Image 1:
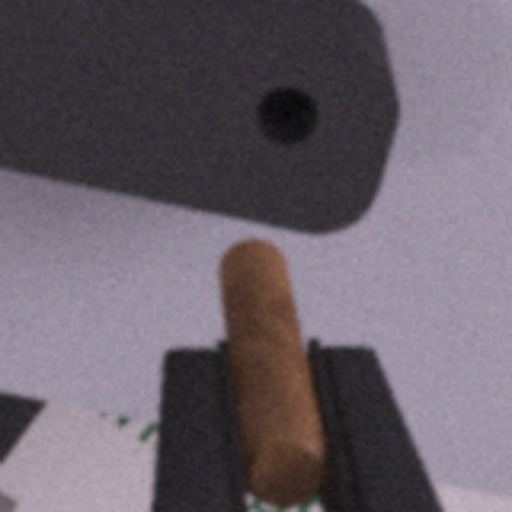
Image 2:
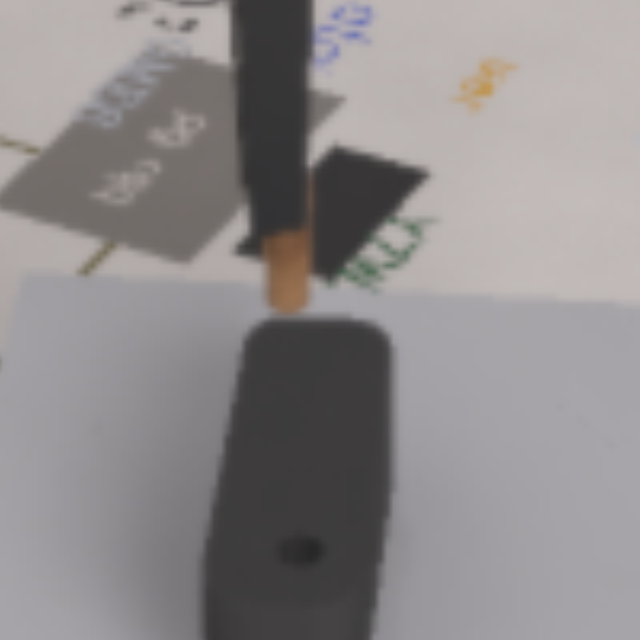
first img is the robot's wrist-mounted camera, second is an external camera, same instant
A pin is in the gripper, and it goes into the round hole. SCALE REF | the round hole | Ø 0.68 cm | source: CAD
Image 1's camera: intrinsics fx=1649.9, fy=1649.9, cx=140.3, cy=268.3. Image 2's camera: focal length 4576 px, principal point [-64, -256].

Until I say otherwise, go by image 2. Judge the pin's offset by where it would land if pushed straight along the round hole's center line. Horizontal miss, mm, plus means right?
-0.8 mm

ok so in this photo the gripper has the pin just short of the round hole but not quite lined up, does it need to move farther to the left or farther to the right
farther to the right

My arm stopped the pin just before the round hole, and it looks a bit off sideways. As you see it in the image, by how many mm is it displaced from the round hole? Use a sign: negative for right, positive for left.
+0.8 mm

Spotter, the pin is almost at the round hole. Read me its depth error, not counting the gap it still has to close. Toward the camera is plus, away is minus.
-3.4 mm

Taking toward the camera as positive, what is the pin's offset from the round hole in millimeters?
-3.4 mm

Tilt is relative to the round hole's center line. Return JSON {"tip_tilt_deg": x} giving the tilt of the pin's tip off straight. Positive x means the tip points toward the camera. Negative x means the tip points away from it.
{"tip_tilt_deg": -4.3}
